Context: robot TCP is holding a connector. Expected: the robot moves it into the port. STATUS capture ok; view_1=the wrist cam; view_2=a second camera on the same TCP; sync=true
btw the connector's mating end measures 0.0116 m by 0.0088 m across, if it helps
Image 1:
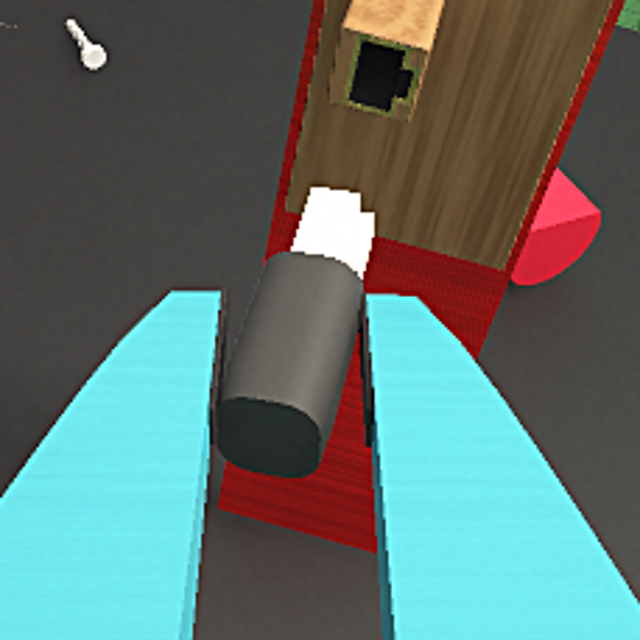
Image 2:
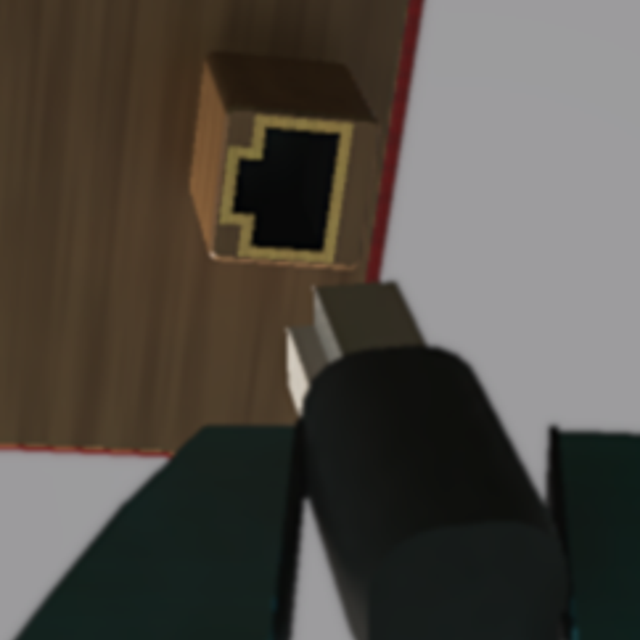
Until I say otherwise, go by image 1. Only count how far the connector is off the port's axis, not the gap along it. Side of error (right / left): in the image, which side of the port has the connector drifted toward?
Right

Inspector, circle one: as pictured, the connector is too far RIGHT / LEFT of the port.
Right

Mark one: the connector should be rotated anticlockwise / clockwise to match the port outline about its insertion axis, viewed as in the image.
clockwise
